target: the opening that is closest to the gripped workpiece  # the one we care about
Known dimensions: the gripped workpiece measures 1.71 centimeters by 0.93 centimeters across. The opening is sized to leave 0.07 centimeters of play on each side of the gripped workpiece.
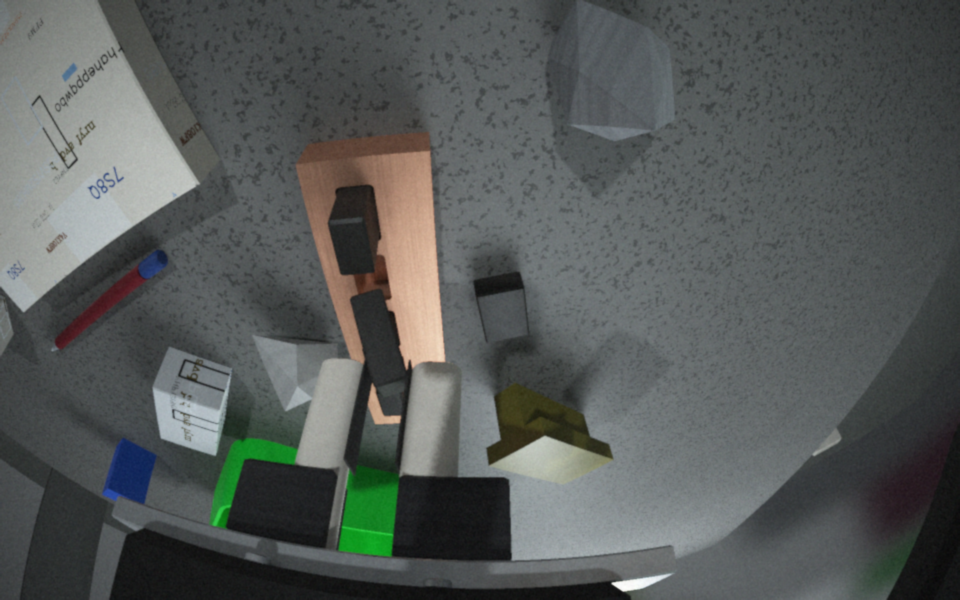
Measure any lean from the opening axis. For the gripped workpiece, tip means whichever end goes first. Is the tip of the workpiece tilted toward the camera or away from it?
toward
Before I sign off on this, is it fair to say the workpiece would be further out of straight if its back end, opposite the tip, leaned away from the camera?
Yes
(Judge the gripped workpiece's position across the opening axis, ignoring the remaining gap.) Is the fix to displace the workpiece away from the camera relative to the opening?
Yes
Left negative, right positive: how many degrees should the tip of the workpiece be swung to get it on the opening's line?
20°
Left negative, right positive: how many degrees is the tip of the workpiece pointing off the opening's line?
-20°
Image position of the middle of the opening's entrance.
(371, 279)
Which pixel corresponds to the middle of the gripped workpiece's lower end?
(369, 302)
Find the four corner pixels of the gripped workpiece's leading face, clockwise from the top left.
(351, 296), (378, 288), (384, 308), (360, 316)
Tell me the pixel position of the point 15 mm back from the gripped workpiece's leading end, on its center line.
(383, 351)
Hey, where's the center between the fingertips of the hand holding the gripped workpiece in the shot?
(390, 369)
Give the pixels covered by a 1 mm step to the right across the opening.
3.2
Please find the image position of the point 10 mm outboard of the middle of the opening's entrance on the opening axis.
(368, 301)
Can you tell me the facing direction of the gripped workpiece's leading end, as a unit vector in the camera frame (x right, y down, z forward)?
[-0.34, -0.88, 0.32]
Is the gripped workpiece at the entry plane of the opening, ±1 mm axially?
no
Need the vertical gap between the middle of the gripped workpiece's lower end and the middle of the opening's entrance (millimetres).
12 mm
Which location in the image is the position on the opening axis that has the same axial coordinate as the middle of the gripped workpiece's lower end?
(368, 305)
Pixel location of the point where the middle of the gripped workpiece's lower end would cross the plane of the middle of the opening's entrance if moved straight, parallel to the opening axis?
(372, 276)
